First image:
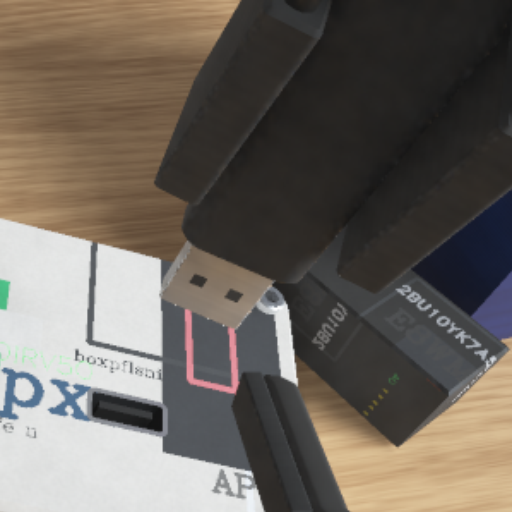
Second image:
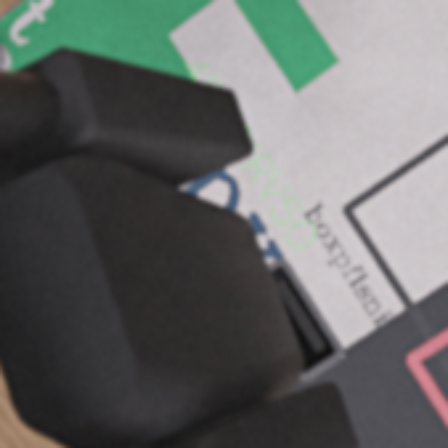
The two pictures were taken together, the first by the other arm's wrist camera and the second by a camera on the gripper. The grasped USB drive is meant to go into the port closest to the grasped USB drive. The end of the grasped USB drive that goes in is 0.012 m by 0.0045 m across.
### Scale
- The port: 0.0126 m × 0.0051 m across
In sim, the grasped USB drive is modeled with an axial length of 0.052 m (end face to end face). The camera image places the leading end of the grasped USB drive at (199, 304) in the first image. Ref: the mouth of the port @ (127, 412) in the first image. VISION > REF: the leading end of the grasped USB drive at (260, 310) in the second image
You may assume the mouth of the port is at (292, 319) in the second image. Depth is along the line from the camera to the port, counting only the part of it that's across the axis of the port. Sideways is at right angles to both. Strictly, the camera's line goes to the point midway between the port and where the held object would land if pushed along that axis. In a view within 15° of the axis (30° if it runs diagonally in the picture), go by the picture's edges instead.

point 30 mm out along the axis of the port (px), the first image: (209, 301)
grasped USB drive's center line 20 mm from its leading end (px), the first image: (273, 198)
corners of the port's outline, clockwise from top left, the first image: (92, 391), (162, 407), (162, 432), (91, 417)
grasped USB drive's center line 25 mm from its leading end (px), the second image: (189, 307)
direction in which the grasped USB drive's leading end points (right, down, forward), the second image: [0.26, 0.10, 0.96]
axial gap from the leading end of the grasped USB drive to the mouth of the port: 25.5 mm
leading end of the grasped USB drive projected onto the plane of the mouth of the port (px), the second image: (318, 309)
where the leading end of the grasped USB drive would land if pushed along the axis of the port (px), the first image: (132, 396)
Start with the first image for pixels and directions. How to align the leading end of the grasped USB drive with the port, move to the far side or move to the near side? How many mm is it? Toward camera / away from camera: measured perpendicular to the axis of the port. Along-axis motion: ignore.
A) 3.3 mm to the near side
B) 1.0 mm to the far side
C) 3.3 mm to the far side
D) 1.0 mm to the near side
A
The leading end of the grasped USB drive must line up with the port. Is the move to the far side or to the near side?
near side
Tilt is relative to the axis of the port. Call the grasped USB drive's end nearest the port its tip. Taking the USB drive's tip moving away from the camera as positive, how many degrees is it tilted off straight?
-3°
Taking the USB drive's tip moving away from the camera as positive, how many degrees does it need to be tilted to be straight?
3°
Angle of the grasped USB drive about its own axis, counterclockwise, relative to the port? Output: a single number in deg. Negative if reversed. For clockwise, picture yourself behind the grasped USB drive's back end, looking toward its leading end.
-12
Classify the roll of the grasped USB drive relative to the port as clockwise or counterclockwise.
clockwise
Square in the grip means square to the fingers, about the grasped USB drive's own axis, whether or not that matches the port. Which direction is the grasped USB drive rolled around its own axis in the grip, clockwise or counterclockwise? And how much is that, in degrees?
counterclockwise, 2°
